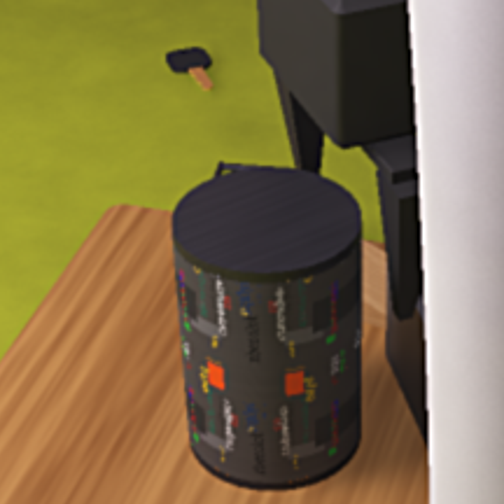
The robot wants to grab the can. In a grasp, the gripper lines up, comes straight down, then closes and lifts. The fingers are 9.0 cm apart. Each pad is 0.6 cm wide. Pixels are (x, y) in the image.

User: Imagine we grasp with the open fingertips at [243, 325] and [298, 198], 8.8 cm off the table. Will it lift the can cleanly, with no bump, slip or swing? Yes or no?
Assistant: Yes
